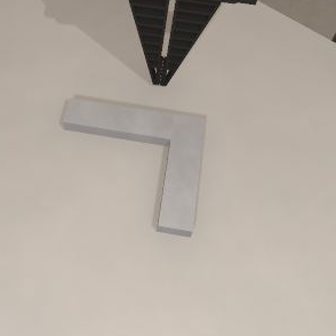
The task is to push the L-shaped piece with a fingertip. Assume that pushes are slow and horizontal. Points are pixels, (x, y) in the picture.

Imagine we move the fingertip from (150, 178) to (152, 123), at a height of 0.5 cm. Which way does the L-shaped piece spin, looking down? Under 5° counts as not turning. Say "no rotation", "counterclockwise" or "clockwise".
no rotation
